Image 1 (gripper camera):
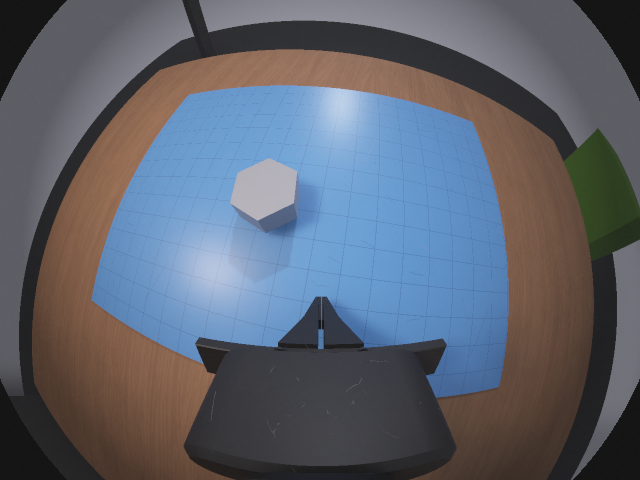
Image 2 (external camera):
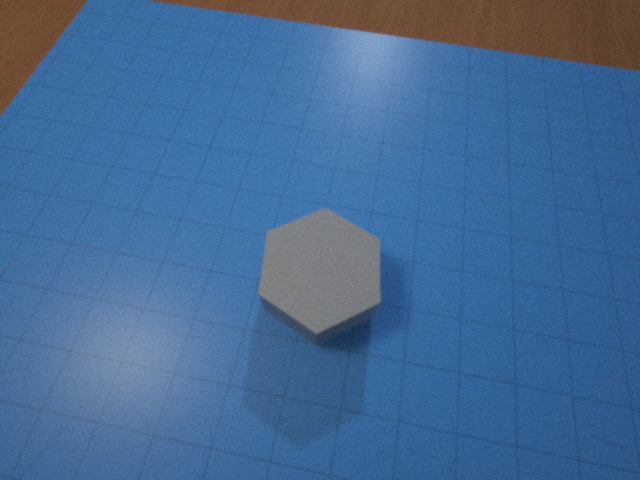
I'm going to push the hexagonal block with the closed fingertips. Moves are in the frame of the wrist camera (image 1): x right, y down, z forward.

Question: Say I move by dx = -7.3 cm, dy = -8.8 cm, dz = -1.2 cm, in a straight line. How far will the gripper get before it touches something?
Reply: All the way

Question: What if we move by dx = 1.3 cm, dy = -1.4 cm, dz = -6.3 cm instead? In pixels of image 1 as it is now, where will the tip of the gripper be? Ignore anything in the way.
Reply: (356, 311)

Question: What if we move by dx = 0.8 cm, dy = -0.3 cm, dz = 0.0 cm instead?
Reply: (332, 296)
